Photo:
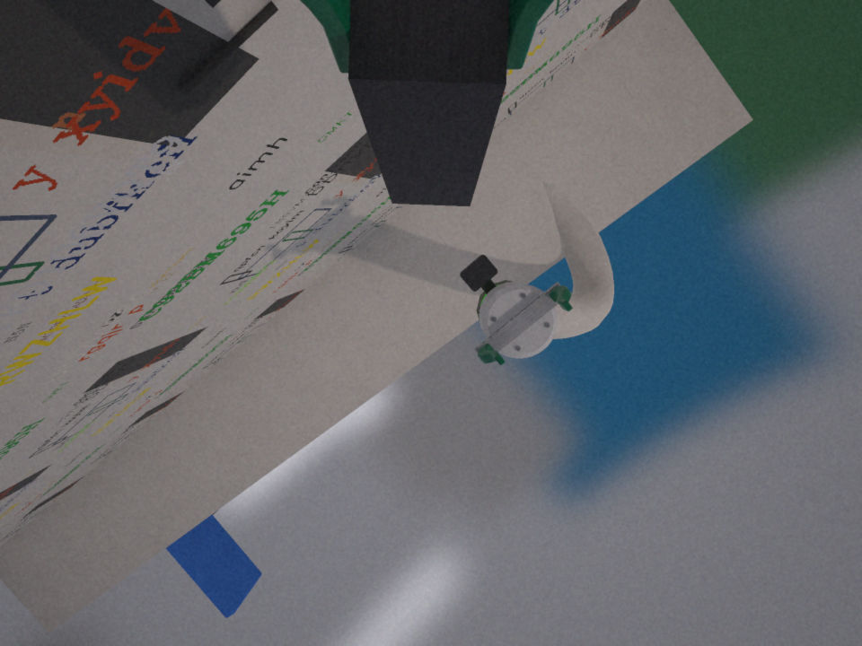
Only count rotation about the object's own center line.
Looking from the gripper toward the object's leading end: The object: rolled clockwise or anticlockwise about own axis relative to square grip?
clockwise
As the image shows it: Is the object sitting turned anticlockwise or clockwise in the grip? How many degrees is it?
3° clockwise
